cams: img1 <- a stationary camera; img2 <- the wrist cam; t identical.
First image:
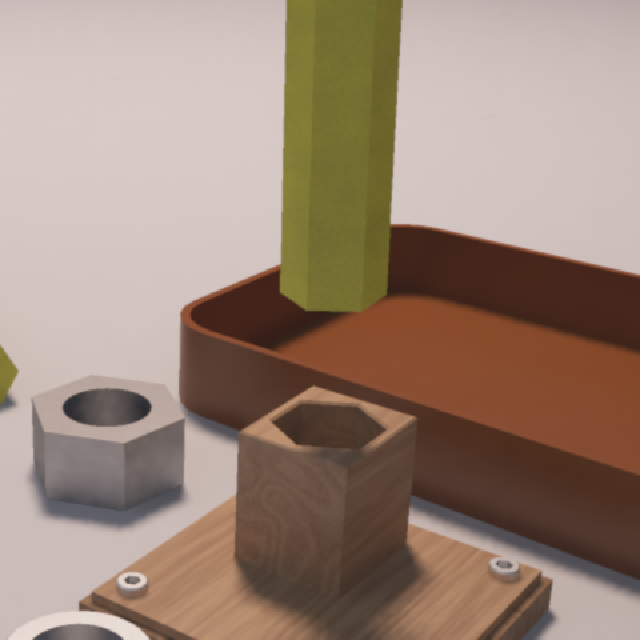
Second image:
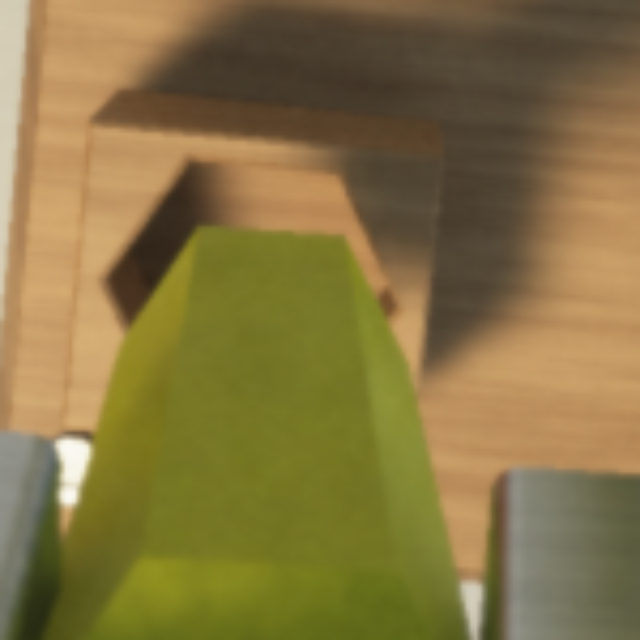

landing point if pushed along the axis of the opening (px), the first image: (324, 427)
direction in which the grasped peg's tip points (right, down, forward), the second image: [-0.08, -0.13, 0.99]
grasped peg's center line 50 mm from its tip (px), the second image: (260, 525)
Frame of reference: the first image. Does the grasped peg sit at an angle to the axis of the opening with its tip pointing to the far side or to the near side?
far side
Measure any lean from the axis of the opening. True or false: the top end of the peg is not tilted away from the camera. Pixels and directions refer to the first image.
True
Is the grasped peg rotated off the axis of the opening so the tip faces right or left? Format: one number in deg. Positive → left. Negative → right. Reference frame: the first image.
-1
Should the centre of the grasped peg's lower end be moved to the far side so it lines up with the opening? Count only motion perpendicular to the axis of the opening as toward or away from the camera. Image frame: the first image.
yes
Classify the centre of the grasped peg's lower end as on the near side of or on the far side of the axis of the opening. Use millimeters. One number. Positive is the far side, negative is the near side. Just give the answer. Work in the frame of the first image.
-1.9
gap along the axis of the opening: 27.2 mm
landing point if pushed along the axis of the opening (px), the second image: (279, 292)
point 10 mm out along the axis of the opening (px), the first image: (332, 375)
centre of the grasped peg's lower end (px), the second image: (264, 353)
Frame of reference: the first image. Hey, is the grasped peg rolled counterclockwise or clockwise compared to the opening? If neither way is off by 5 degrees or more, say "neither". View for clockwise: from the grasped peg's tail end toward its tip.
neither
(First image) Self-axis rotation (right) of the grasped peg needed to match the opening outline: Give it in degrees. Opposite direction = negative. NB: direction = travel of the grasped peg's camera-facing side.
-2
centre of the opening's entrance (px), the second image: (251, 293)
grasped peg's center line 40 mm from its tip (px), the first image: (341, 75)
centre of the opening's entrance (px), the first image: (329, 423)
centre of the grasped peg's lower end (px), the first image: (333, 293)
